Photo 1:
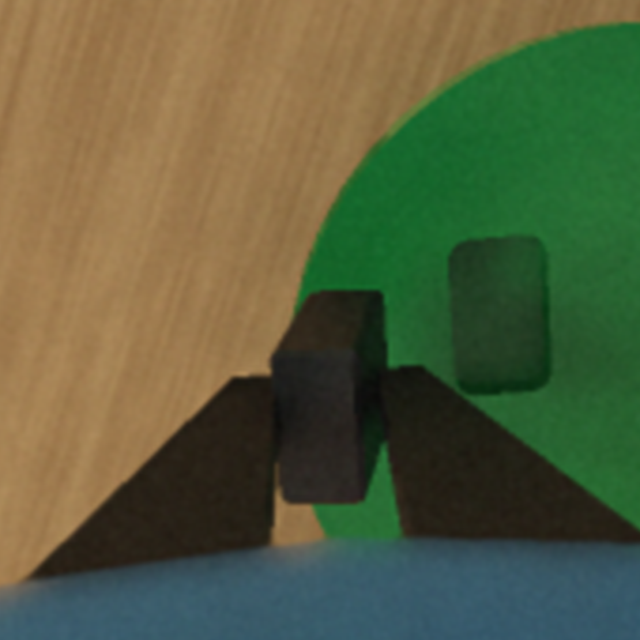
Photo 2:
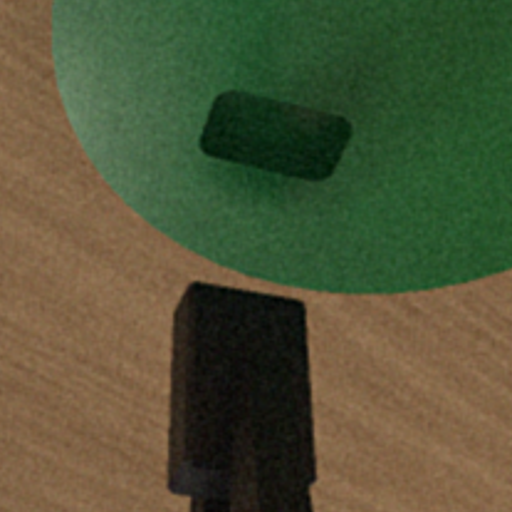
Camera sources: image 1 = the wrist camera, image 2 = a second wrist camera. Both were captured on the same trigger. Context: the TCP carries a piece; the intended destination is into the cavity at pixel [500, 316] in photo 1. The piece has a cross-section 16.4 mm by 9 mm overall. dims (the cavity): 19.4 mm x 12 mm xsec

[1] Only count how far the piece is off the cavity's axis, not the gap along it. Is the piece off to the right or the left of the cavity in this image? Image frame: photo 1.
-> The left
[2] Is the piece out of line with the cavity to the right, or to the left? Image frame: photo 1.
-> left
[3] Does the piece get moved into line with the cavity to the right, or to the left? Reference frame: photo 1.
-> right
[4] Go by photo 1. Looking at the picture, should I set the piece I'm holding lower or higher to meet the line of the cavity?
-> higher
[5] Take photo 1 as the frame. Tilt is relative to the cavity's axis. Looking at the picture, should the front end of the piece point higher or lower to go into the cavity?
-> lower
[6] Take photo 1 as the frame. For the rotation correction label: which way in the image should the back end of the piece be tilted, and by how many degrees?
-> Right, 9°
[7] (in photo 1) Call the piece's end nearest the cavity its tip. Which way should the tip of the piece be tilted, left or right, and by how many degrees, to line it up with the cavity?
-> Left, 9 degrees
